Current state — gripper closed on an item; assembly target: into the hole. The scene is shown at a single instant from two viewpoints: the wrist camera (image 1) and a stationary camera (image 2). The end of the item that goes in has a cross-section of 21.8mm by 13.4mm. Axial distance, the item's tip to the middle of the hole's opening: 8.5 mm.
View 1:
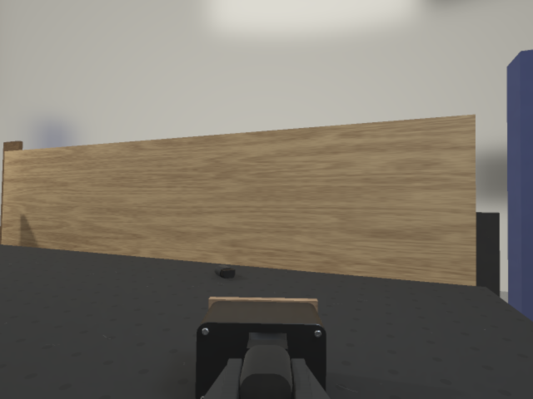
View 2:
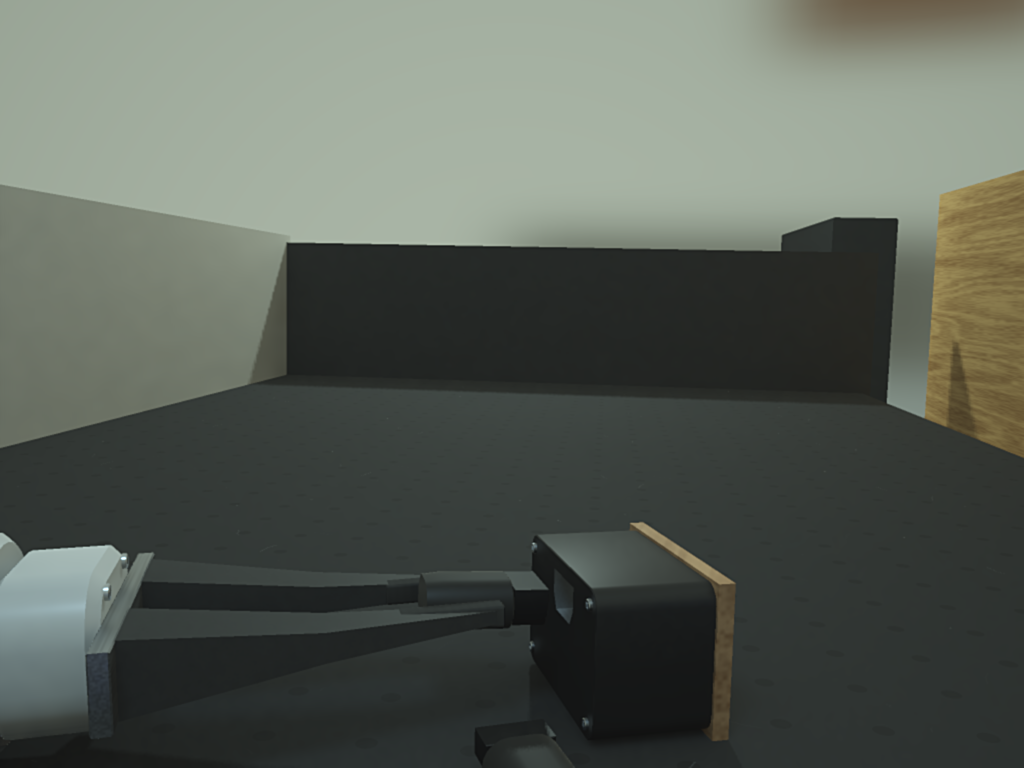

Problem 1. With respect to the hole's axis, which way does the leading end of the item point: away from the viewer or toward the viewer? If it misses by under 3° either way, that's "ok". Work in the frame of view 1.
ok

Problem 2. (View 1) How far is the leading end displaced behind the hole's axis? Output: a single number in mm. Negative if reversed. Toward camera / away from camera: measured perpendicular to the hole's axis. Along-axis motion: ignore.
0.1

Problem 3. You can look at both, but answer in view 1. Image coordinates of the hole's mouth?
[267, 344]

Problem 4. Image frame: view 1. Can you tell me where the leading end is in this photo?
[267, 351]

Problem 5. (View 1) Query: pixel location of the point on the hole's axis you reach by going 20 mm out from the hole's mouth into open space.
[267, 361]

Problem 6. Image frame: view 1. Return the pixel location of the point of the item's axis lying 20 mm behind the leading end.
[266, 368]

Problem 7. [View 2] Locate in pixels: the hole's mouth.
[563, 597]

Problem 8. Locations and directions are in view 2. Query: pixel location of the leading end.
[539, 598]

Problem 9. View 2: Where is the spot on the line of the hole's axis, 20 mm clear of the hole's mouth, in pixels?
[508, 600]

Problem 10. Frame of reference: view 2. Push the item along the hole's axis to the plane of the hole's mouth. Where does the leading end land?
[563, 597]

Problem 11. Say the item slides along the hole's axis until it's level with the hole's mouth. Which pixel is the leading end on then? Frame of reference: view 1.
[267, 344]
